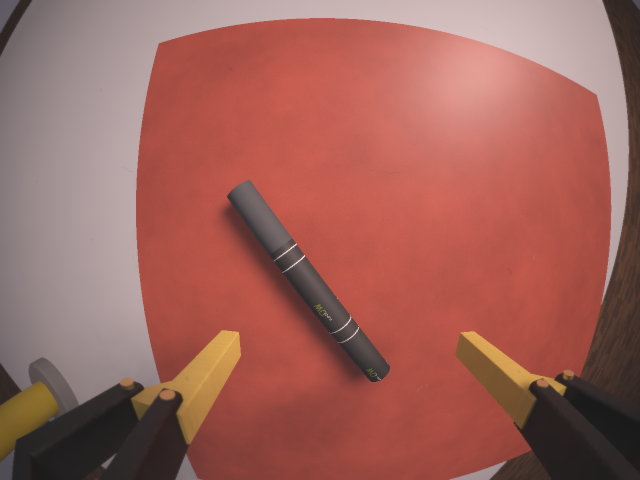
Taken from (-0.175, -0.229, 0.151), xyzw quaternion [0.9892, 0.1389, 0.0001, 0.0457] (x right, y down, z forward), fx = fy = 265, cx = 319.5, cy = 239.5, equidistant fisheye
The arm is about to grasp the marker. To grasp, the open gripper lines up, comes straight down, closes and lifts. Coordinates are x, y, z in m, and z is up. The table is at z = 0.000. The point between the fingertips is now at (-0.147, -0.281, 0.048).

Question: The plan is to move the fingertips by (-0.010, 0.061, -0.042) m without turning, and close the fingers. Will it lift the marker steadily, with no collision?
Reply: No

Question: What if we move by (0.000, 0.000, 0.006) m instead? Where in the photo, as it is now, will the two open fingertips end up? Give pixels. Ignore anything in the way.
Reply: (236, 350) and (462, 350)

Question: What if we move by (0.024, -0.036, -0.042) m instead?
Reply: (286, 371) and (436, 368)

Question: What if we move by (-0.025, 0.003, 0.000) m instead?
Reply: (191, 321) and (415, 331)

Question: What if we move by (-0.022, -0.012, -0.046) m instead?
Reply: (225, 316) and (387, 322)
